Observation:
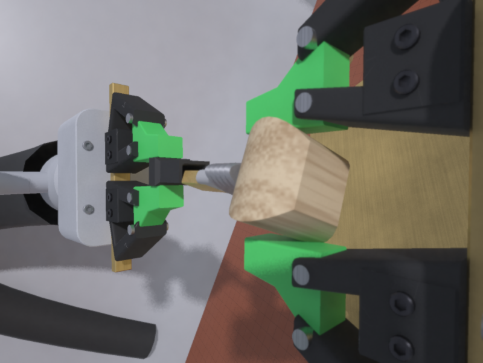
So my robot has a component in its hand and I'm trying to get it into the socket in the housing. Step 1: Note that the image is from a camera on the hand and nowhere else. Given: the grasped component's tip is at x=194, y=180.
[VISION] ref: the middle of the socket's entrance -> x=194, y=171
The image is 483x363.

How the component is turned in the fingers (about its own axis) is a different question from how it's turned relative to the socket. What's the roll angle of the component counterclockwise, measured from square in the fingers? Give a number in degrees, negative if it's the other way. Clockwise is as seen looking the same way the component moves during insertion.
-18
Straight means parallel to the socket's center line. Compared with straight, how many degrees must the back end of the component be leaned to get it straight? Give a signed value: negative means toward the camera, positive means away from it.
+4°
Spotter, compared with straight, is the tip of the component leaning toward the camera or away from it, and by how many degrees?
Away from the camera, 4°
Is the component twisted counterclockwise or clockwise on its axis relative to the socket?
Clockwise
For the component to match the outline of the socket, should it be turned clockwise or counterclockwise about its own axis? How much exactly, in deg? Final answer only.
Counterclockwise, 18°
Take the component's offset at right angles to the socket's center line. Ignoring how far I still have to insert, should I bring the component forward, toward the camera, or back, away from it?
I should bring it back.
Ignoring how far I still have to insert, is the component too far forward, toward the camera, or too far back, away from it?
It's too far forward.
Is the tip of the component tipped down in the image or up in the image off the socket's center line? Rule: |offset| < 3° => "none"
none
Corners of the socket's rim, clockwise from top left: x=183, y=164, x=206, y=165, x=206, y=178, x=182, y=178
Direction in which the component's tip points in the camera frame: [-0.62, -0.02, 0.79]
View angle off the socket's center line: 34°
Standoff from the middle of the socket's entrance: 2.1 mm
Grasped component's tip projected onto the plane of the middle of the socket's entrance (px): x=191, y=180
